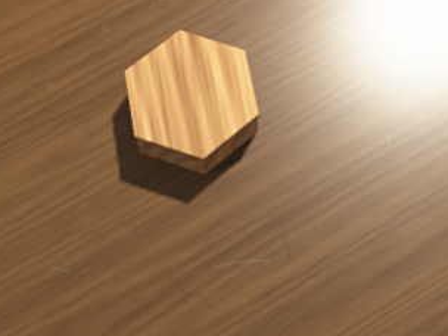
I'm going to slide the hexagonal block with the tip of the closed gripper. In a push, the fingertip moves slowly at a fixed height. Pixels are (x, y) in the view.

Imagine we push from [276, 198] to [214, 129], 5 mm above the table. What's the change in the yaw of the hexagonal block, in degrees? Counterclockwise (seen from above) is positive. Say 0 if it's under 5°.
0
